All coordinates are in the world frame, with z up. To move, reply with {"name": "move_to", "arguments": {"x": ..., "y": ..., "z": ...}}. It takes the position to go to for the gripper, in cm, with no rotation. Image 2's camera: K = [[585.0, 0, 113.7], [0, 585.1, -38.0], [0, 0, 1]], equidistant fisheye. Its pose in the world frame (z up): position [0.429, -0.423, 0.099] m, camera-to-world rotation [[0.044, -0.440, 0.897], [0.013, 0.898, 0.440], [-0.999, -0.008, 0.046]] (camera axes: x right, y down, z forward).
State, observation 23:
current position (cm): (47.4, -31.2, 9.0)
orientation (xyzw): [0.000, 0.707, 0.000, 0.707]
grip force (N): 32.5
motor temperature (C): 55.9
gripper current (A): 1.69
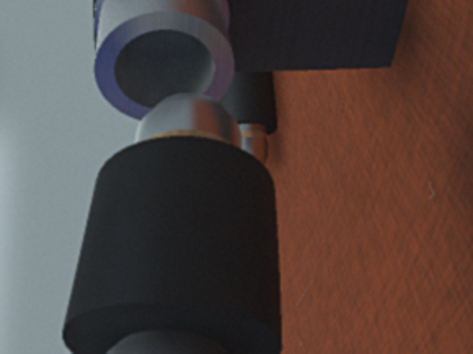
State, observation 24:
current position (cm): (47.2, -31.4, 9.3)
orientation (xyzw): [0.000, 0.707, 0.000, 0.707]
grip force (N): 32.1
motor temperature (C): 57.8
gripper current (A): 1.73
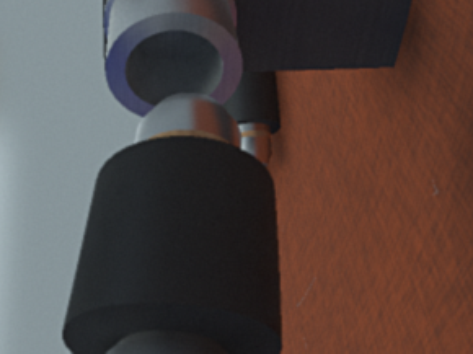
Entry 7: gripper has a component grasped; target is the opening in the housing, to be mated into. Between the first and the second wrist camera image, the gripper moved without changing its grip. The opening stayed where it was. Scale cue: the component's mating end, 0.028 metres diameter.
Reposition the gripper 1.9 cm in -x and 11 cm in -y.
{"name": "move_to", "arguments": {"x": 45.3, "y": -42.4, "z": 9.3}}
